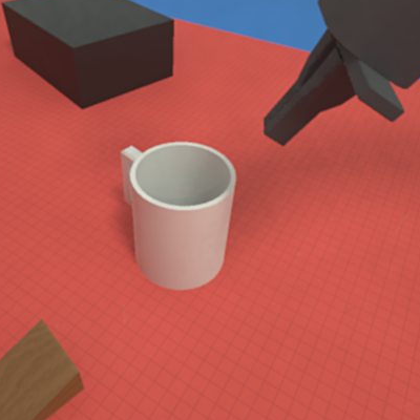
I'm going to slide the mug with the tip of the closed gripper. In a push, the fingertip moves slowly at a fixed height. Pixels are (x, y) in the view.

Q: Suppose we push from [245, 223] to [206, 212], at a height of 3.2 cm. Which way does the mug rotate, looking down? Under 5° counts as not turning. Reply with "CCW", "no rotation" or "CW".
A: CCW
